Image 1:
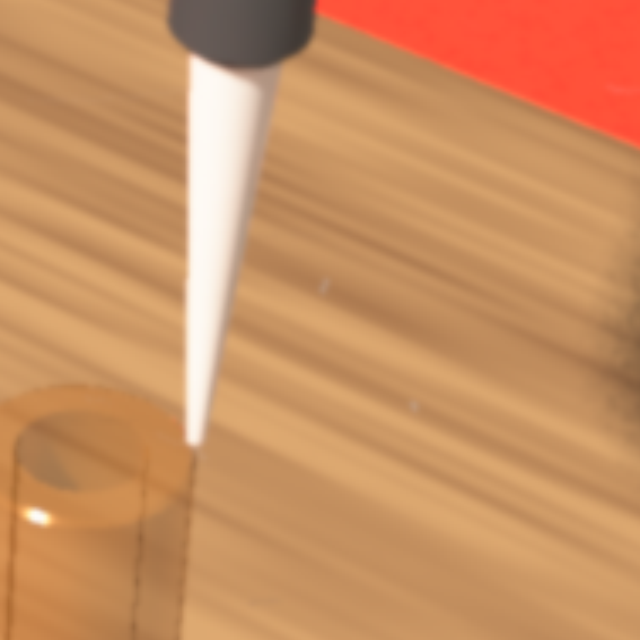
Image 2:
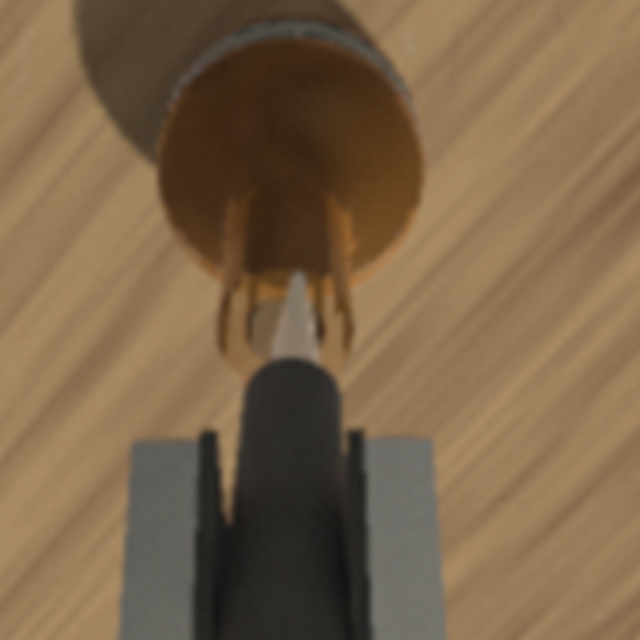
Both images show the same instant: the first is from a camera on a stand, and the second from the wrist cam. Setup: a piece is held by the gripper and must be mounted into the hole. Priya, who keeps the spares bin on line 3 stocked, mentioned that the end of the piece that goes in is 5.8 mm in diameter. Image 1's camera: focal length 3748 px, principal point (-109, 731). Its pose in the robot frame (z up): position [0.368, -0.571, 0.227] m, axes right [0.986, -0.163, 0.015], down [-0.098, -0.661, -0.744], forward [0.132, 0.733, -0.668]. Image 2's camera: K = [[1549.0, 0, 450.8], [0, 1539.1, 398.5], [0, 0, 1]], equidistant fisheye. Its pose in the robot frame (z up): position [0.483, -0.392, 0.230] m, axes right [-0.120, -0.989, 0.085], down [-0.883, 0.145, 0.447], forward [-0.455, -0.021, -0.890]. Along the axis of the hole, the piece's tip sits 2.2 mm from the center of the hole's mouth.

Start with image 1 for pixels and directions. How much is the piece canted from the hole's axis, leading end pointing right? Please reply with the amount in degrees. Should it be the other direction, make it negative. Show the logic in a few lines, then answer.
Leading end at (196, 439)
20 mm back along its center line: (223, 179)
If it were straight, that would be at (218, 181)
The difference has a component of 5.3 px right
At about 16.15 px/mm, that's 5.3 / 16.15 = 0.3 mm
Its back end leans asin(0.3 / 20) = 1° that way, so its leading end points left
=> -1
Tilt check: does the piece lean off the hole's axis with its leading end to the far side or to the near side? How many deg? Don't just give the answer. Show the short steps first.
If it were straight, the piece would be seen about 53° from end-on
It's seen about 54° from end-on
Its back end leans 54 - 53 = 1° to the far side, so its leading end points to the near side
=> 1 deg to the near side
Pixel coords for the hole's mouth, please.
(81, 450)
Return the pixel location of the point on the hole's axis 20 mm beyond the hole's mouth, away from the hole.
(96, 196)
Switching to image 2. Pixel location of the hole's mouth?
(285, 332)
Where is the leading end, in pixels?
(298, 277)
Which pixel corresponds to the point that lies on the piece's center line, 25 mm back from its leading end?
(293, 374)
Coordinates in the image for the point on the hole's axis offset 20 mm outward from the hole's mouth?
(282, 415)
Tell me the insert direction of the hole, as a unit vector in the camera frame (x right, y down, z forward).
[-0.09, -0.45, 0.89]
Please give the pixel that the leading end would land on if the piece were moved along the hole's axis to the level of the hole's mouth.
(298, 269)
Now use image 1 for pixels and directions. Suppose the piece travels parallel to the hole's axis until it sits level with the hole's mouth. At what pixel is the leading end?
(193, 465)
